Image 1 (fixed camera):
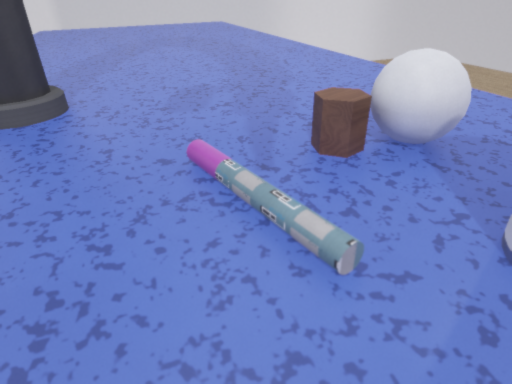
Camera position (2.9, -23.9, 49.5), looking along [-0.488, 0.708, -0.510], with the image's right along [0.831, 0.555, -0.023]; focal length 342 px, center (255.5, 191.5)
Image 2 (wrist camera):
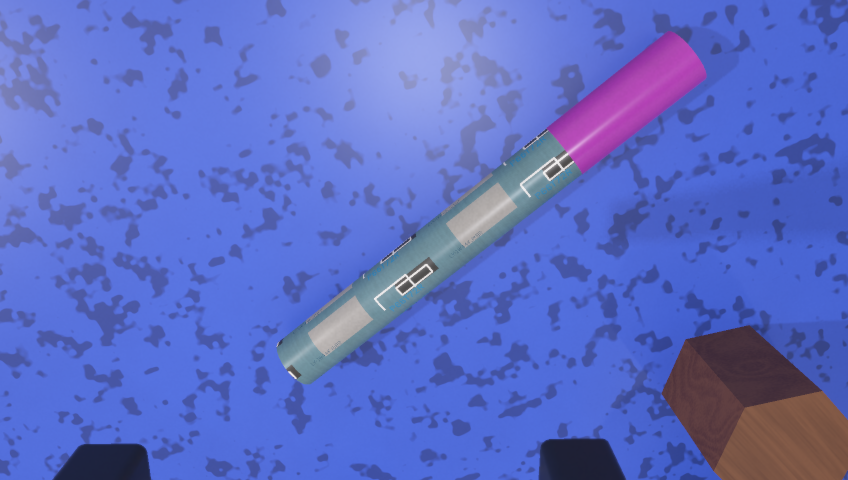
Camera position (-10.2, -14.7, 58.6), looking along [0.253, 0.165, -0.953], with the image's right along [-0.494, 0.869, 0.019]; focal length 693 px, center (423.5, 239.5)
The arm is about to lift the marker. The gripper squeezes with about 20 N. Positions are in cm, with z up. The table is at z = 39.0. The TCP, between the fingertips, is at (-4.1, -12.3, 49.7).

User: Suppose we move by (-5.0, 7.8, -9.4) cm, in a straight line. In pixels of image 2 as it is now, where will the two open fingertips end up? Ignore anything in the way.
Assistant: (601, 247) and (807, 246)

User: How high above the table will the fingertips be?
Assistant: 1.4 cm

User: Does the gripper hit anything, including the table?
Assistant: No

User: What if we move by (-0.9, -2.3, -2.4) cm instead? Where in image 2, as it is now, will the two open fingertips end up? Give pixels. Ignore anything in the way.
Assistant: (99, 299) and (432, 297)

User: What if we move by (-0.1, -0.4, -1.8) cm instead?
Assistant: (171, 398) and (505, 395)

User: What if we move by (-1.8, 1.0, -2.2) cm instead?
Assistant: (292, 345) and (622, 342)

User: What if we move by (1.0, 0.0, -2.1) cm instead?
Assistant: (172, 443) and (489, 440)

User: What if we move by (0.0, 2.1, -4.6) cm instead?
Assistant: (318, 385) and (584, 383)

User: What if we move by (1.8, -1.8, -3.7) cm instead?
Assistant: (100, 392) and (385, 389)
